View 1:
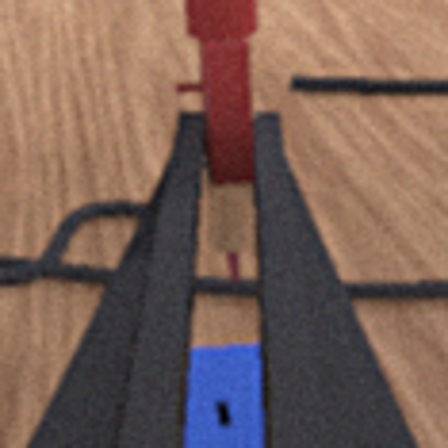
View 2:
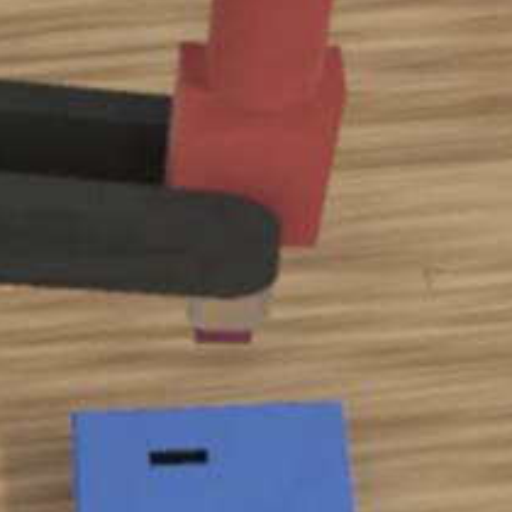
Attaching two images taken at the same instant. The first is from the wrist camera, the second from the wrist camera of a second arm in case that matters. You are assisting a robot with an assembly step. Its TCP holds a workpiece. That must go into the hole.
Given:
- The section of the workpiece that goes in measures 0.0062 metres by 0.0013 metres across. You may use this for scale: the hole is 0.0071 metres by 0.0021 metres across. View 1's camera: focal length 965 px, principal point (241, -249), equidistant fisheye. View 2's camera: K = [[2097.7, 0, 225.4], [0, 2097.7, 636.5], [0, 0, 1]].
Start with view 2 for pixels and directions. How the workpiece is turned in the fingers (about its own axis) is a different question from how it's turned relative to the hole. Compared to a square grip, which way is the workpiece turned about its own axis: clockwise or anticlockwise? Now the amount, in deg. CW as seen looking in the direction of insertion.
Anticlockwise, 8°

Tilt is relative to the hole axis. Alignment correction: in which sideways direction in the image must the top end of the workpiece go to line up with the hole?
Left

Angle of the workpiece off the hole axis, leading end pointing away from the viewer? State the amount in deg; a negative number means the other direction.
-3

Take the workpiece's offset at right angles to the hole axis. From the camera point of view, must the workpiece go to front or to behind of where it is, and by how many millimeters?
To behind, 1 mm

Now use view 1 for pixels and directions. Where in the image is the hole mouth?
(223, 413)

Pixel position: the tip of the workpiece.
(233, 272)

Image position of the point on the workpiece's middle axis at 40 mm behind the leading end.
(222, 34)

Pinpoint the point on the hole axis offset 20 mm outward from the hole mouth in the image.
(224, 321)

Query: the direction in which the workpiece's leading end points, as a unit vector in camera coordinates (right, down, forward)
[0.04, 1.00, -0.03]

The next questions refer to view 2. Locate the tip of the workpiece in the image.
(221, 339)

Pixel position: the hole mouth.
(178, 457)

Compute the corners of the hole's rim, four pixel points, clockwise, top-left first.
(148, 451), (207, 448), (208, 464), (149, 466)

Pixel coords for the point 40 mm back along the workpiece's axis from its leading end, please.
(262, 70)

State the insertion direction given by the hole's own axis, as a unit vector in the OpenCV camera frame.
[-0.03, 0.45, 0.89]

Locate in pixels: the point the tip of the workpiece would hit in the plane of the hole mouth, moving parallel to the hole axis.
(214, 469)

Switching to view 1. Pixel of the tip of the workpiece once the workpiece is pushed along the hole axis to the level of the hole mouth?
(231, 398)

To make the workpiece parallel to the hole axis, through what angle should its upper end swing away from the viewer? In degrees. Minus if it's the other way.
-3

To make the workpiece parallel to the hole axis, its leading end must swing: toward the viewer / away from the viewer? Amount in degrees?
Away, 3°

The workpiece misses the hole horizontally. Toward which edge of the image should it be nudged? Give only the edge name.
left

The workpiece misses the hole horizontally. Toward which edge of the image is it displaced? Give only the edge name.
right
